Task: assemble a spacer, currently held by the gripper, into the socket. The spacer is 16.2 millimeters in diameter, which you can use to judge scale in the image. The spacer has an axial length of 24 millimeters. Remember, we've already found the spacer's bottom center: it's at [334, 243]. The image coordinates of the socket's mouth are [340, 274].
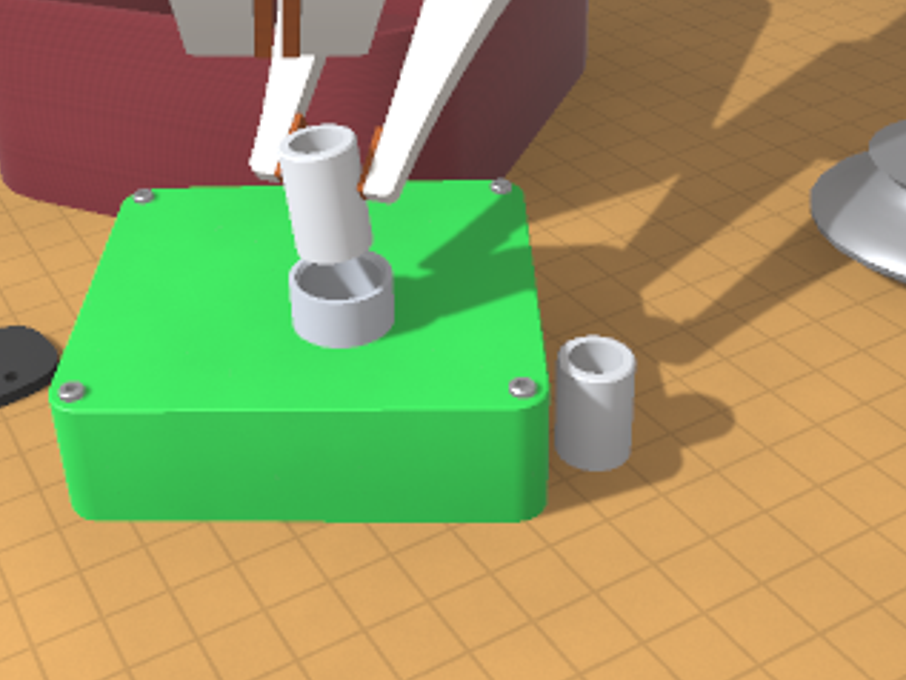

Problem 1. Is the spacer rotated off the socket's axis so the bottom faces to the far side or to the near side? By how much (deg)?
Near side, 2°

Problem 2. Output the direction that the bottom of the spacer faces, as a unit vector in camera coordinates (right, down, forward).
[0.18, 0.88, 0.44]

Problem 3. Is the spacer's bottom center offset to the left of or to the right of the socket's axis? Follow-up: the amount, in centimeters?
Left, 0.07 cm

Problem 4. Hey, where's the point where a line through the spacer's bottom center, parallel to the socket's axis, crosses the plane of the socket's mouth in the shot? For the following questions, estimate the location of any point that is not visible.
[337, 278]

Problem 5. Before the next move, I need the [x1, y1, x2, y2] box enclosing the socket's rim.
[299, 252, 381, 297]

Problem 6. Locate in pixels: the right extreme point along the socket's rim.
[381, 271]

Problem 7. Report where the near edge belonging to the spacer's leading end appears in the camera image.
[336, 263]

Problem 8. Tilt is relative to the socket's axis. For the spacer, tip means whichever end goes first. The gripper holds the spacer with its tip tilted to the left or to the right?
The tip is tilted to the right.

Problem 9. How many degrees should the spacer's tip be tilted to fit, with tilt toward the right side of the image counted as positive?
-5°

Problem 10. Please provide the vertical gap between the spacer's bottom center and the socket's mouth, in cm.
0.87 cm

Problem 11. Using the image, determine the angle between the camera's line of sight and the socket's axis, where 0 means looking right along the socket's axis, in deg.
57°
